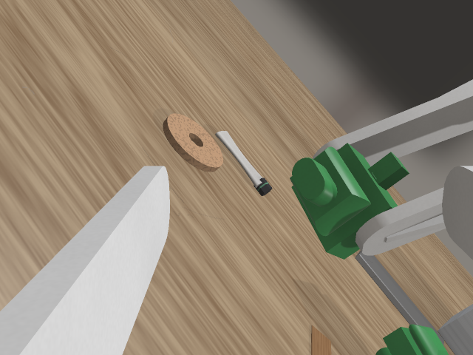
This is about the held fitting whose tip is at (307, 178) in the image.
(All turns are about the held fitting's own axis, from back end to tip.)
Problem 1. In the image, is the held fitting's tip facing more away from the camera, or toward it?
Toward
